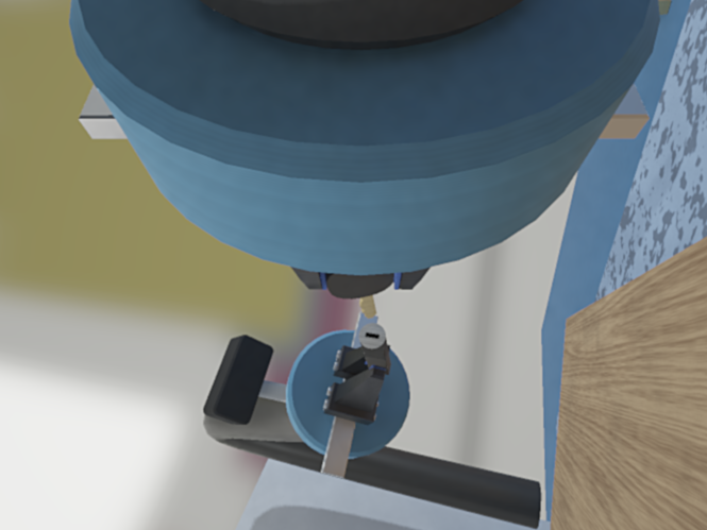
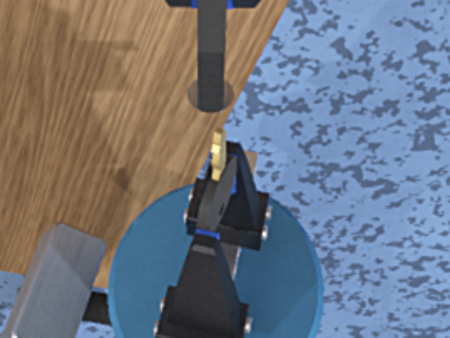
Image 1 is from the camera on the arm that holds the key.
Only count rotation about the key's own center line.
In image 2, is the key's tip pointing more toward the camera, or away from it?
Toward

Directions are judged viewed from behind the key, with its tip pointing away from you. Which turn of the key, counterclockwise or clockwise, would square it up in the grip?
Clockwise

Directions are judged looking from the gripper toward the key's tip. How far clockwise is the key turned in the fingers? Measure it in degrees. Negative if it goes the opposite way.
-10.3
